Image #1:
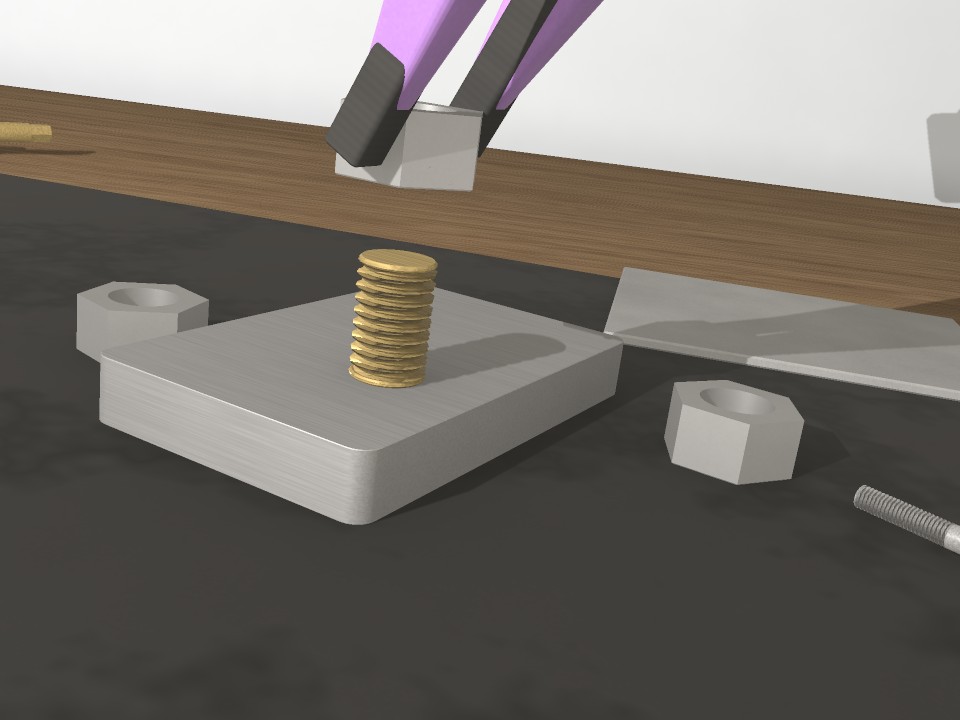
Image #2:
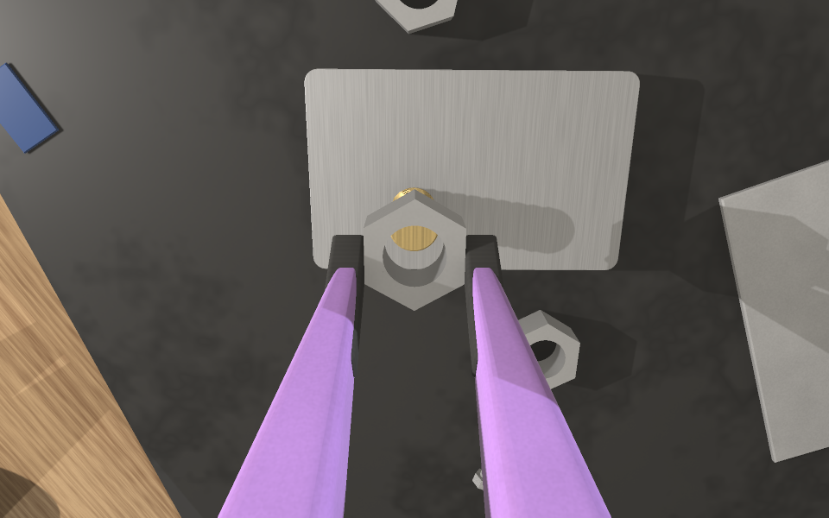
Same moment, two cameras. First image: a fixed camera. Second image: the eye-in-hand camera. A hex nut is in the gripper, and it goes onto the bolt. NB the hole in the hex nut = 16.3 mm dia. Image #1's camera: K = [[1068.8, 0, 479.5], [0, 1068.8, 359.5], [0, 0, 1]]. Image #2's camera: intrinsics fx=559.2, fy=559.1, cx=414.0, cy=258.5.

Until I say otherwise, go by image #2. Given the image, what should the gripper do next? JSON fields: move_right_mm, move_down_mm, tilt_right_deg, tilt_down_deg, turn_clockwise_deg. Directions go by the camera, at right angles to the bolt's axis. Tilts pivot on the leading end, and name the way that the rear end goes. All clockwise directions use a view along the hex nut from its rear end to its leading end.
{"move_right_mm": 0.0, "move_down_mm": 0.0, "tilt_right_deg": 0, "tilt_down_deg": 0, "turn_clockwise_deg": 0}
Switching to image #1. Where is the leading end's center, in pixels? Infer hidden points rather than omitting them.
(407, 177)
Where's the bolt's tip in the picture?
(398, 257)
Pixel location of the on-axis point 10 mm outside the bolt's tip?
(404, 207)
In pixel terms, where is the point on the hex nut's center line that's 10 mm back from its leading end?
(412, 125)
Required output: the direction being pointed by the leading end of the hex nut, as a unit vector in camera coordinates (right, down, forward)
[-0.12, 0.95, 0.29]
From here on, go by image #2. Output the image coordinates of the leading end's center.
(414, 241)
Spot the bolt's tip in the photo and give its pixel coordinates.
(414, 227)
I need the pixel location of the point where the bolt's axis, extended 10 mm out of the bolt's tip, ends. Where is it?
(414, 236)
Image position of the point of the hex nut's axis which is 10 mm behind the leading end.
(414, 252)
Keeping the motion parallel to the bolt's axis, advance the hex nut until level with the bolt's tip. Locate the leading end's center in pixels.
(414, 227)
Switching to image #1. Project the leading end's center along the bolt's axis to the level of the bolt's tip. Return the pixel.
(398, 257)
